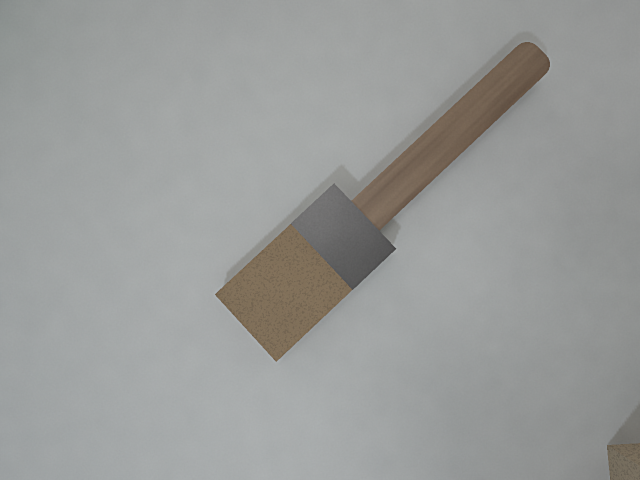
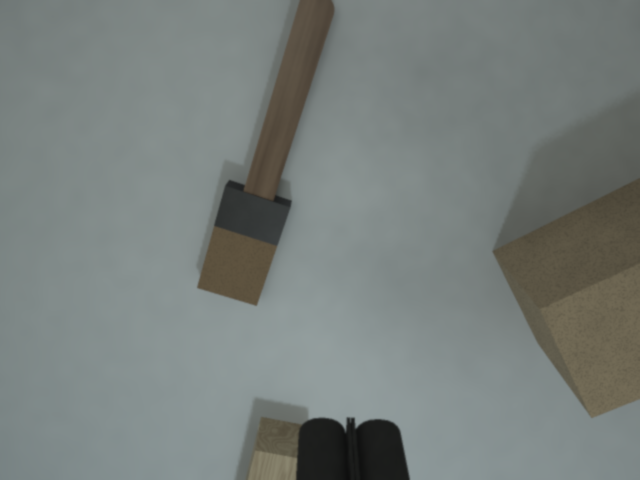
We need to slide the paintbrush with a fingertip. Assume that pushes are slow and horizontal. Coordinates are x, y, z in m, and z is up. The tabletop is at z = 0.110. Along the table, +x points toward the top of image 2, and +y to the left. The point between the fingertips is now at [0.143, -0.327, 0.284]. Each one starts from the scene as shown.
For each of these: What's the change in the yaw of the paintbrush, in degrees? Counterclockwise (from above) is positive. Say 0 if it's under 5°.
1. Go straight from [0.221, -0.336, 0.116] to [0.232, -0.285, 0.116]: 23
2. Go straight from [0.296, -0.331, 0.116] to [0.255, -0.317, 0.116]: 0
